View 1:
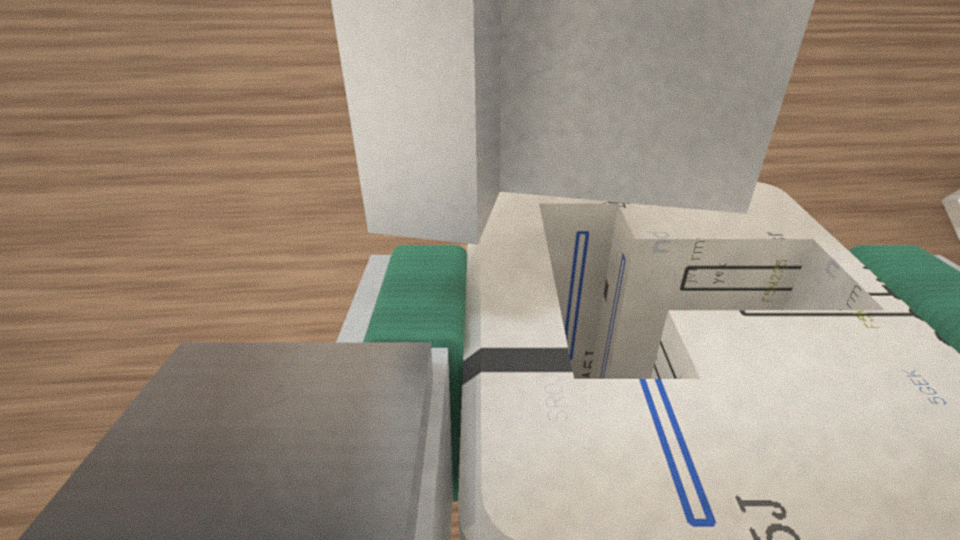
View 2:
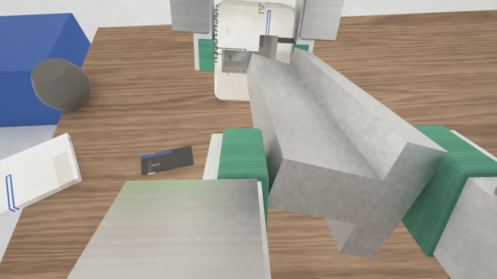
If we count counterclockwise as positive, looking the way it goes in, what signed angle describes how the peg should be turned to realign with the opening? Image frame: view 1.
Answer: 13°

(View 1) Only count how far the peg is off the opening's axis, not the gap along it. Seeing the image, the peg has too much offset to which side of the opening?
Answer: The left

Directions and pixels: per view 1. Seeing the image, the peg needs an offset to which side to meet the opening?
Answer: The right

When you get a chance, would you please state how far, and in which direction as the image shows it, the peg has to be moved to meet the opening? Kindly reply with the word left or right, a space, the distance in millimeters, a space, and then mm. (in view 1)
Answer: right 15.0 mm
